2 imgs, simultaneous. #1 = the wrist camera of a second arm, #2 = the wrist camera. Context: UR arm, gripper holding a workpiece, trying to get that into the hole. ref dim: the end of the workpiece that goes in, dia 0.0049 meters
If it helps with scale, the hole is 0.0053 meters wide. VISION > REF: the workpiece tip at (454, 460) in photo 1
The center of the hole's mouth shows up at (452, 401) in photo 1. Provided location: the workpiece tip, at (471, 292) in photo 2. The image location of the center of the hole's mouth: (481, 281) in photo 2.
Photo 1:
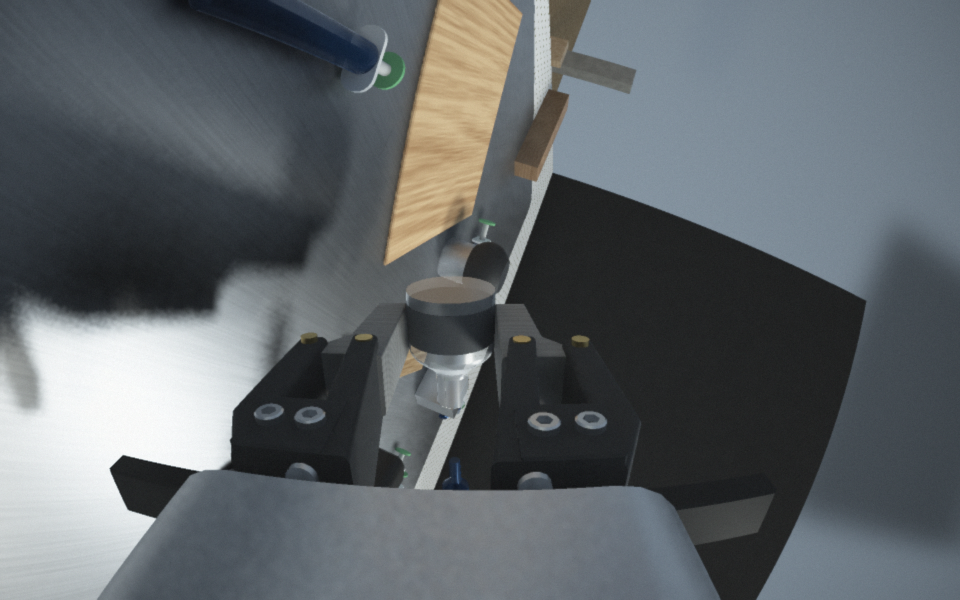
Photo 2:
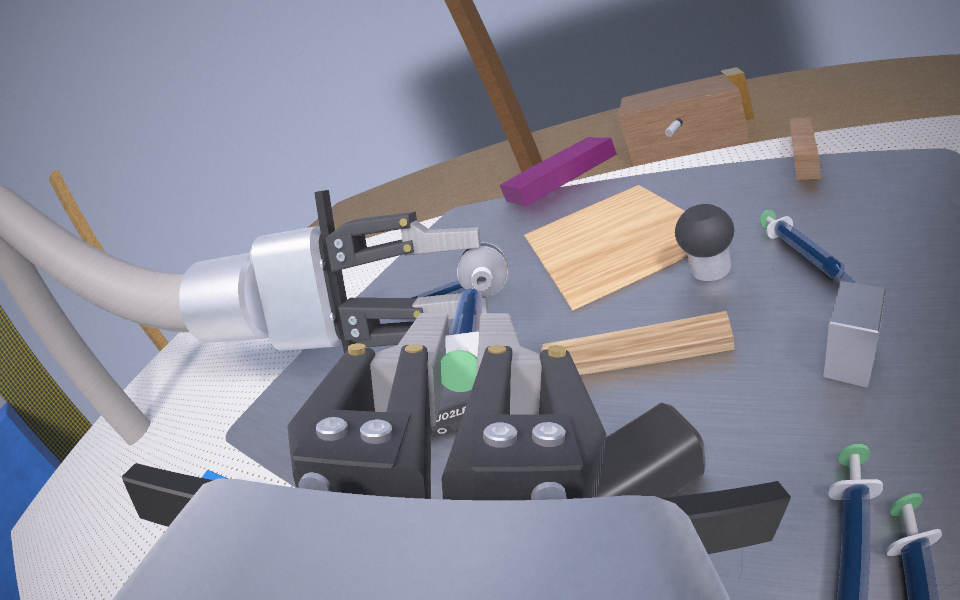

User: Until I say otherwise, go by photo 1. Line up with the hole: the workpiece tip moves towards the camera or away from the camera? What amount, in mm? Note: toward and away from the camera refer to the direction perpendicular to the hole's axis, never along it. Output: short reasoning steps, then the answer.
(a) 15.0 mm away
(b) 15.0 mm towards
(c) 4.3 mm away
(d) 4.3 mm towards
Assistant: Photo 1: tip at (454, 460), hole at (452, 401)
Photo 2: tip at (471, 292), hole at (481, 281)
Let g be the gap along the axis, d the offset away from photo 1's camera, and s the offset to the right in photo 1
s ≈ 0.3 mm
In photo 1 it looks 23.3 mm out along the axis: 0.85 g - 0.53 d = 23.3
In photo 2 it looks -4.3 mm across the axis (right is positive): 0.99 d - 0.13 s = -4.3
Solving: g = 24.7 mm, d = -4.3 mm
=> c

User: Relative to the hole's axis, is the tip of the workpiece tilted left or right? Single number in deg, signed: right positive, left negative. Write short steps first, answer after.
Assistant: Tip at (454, 460)
10 mm back along its center line: (455, 478)
If it were straight, that would be at (455, 478)
The difference has a component of 0.0 px left
At about 2.5 px/mm, that's 0.0 / 2.5 = 0.0 mm
Its back end leans asin(0.0 / 10) = 0° that way
=> 0
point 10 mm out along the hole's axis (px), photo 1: (453, 423)
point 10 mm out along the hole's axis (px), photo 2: (481, 285)
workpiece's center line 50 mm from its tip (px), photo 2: (466, 326)
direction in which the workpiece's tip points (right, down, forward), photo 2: [0.02, -0.27, 0.96]
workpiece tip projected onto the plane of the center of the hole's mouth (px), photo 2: (473, 281)
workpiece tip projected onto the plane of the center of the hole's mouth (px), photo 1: (453, 407)

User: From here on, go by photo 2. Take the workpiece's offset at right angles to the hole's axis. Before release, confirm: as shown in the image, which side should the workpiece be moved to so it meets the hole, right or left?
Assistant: Right

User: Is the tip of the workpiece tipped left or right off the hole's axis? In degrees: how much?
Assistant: 0°

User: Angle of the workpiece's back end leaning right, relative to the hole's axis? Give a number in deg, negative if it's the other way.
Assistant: 0
